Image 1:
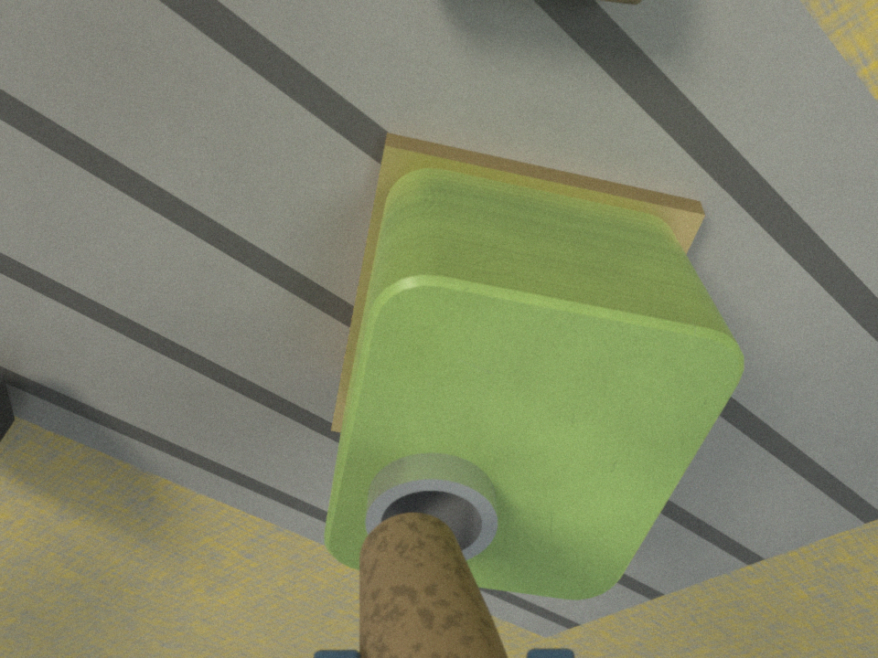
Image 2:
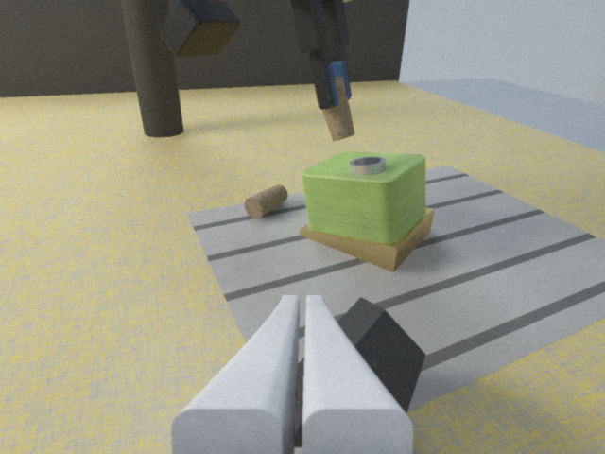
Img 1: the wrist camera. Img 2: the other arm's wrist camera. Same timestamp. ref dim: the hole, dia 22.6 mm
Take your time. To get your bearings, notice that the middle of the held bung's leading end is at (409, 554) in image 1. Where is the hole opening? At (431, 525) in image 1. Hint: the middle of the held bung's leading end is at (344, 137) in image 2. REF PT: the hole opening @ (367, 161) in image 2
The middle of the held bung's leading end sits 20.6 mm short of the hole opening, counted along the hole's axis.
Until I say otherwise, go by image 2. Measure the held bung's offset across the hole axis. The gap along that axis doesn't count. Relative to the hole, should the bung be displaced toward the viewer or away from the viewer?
Toward the viewer
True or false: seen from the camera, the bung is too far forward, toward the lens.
False
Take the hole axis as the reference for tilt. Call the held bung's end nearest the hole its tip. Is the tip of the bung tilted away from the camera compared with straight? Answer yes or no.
no
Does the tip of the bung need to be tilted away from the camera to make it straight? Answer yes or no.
yes
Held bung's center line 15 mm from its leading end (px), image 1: (421, 611)
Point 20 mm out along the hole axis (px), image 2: (365, 136)
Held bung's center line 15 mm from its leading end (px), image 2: (338, 119)
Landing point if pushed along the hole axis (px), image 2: (346, 162)
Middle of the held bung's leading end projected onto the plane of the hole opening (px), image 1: (412, 472)
